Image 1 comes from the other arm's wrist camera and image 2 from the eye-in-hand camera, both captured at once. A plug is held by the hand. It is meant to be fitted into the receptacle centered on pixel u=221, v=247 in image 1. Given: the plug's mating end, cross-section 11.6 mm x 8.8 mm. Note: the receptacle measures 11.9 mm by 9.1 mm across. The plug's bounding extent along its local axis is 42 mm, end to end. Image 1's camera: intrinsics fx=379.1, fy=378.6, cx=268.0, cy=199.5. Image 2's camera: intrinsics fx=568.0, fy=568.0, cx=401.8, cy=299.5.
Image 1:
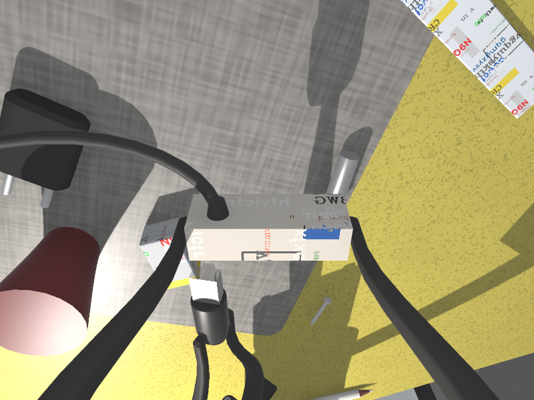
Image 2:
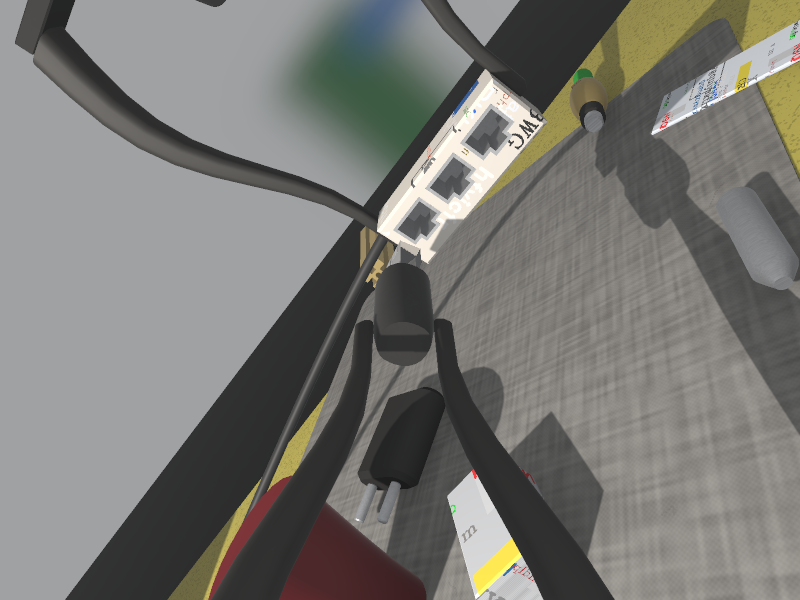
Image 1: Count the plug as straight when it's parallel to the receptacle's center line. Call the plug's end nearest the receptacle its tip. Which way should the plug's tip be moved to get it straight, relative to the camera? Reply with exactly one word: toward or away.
away
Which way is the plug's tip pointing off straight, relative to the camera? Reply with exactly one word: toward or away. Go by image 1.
toward
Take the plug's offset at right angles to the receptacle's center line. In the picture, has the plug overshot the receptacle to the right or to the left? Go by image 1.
It has overshot to the left.
